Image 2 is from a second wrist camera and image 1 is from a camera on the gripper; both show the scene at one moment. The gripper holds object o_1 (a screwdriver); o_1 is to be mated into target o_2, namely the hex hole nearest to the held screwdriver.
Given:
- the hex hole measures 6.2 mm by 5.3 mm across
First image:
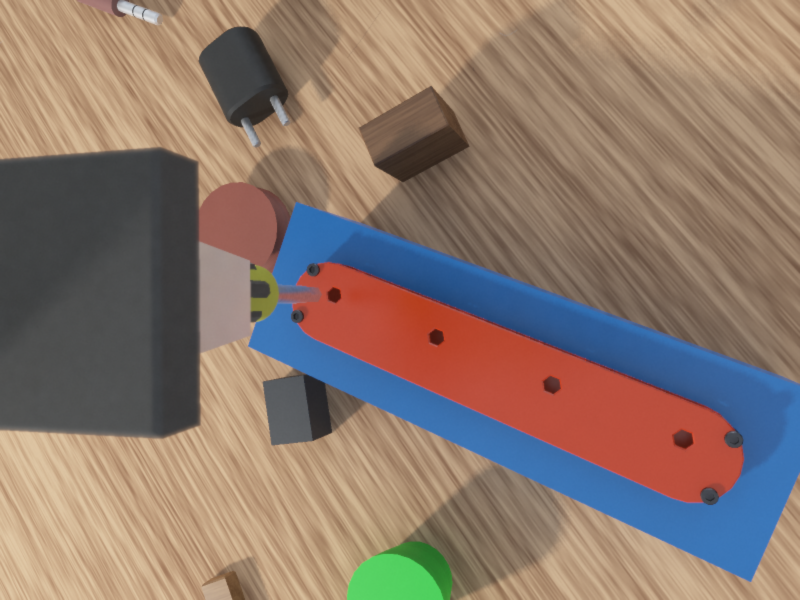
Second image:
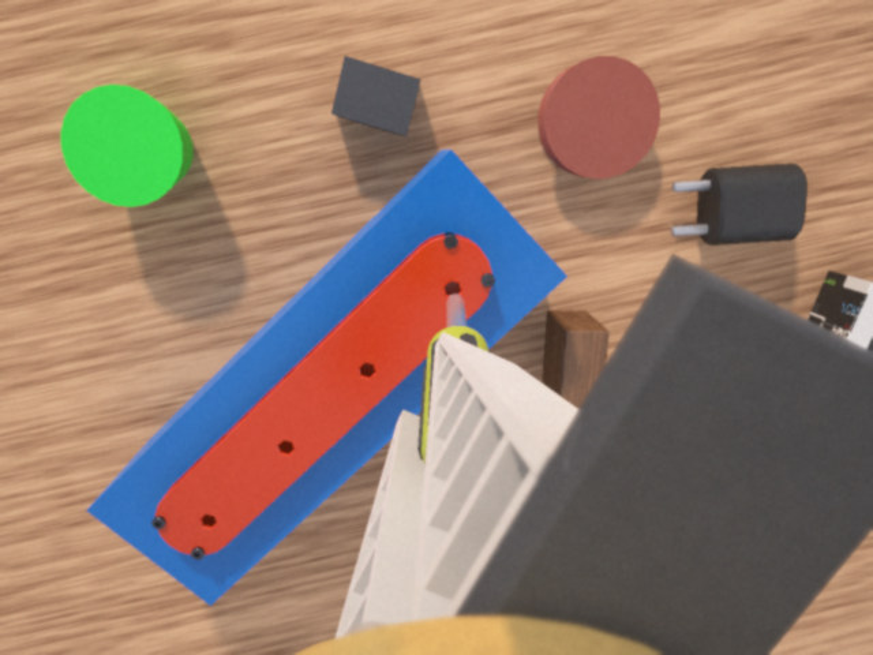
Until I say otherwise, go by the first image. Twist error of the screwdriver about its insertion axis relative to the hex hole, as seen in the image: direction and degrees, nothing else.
counterclockwise 21°
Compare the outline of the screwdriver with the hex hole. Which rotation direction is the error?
Counterclockwise
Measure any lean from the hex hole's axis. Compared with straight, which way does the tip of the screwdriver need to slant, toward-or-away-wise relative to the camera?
Toward the camera
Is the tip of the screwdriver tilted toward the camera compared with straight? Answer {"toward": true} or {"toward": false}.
{"toward": false}
